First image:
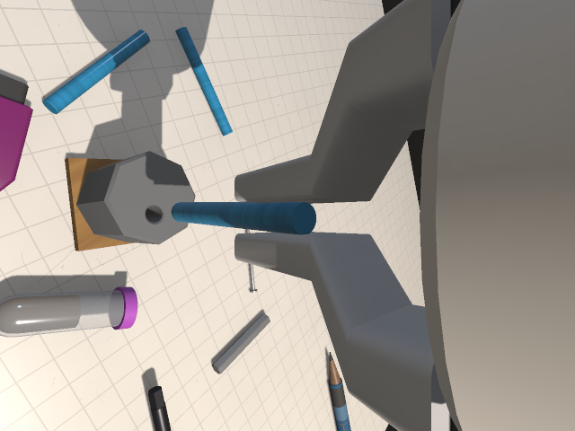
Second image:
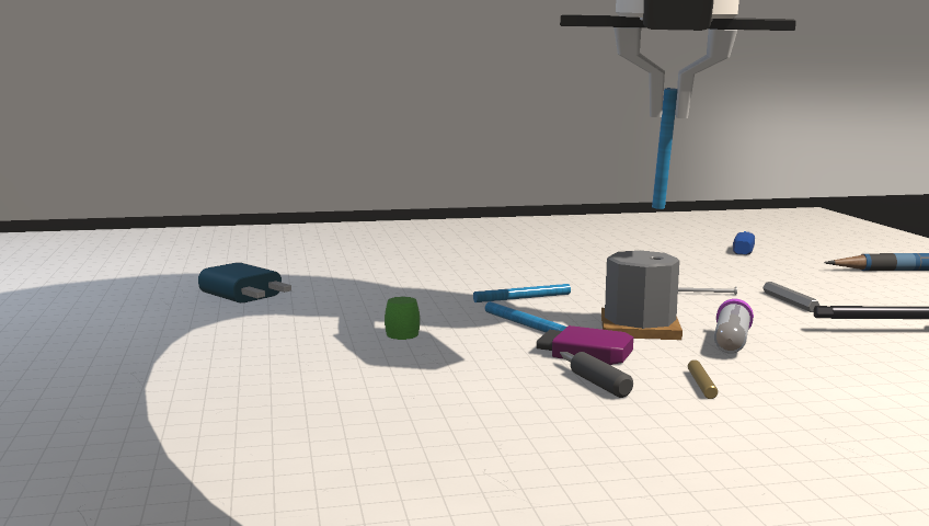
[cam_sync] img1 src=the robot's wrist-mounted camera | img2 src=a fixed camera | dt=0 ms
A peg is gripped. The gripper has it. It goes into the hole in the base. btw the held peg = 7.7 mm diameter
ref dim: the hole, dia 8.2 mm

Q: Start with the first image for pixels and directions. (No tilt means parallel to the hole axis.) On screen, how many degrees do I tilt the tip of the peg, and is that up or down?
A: 3°, down

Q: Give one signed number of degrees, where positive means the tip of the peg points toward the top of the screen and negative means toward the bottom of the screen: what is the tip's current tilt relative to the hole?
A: 3

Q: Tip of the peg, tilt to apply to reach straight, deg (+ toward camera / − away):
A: 7°

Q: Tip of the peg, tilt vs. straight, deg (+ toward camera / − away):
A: -7°

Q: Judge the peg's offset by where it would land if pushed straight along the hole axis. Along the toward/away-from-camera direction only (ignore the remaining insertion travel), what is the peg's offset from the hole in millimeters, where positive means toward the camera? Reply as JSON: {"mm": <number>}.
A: {"mm": 5.2}

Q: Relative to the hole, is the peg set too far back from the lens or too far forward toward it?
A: Too far forward toward the lens, 5.2 mm.
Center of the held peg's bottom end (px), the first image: (180, 212)
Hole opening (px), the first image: (154, 213)
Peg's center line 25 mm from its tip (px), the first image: (211, 213)
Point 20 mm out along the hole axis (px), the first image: (176, 212)
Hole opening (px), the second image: (655, 257)
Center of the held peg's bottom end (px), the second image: (658, 207)
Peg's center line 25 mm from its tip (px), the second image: (662, 166)
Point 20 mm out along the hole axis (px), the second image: (657, 225)
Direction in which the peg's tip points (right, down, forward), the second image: [-0.04, 0.94, 0.35]
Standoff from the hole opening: 32.4 mm
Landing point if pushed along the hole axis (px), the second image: (655, 259)
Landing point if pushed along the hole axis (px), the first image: (144, 214)

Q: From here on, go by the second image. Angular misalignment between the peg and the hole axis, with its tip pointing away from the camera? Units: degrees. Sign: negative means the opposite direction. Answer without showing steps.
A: 7

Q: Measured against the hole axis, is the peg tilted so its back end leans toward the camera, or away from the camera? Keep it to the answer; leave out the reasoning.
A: Toward
